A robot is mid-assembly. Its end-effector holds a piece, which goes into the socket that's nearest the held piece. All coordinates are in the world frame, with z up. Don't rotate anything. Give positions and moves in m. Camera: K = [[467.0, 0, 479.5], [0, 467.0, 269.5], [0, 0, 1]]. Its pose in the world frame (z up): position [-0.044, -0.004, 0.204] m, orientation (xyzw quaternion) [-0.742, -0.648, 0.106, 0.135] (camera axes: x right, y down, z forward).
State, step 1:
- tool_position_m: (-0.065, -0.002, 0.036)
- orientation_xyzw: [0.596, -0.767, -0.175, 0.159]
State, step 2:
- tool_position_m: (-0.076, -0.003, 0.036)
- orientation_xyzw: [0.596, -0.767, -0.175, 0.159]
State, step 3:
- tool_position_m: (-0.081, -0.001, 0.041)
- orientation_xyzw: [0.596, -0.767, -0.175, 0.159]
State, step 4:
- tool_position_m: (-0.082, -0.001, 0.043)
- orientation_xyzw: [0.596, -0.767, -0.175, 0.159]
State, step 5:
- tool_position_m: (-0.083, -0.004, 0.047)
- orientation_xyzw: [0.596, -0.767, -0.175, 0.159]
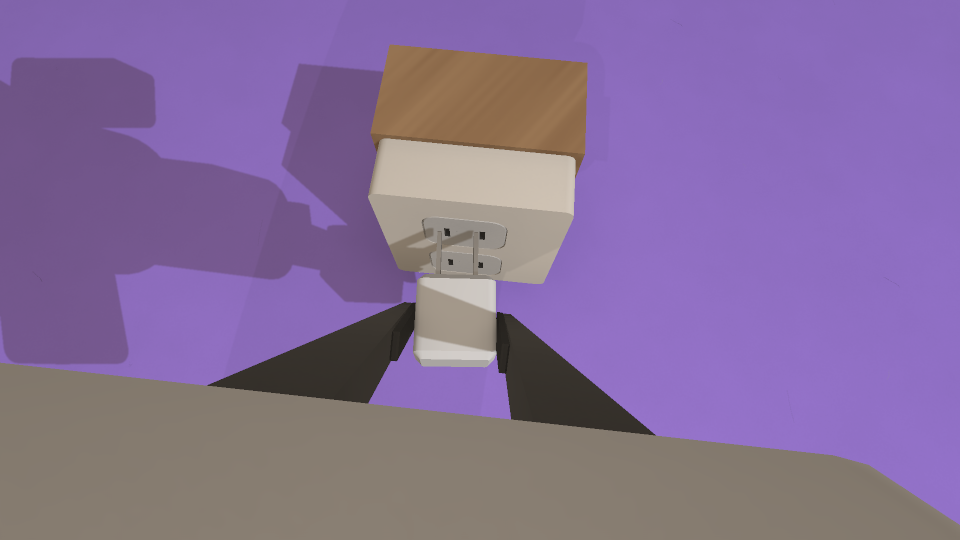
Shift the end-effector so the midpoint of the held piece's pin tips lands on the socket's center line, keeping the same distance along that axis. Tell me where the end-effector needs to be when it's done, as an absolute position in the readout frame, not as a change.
(-0.082, -0.002, 0.044)

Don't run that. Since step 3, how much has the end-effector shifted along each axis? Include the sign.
(-0.002, -0.003, 0.006)
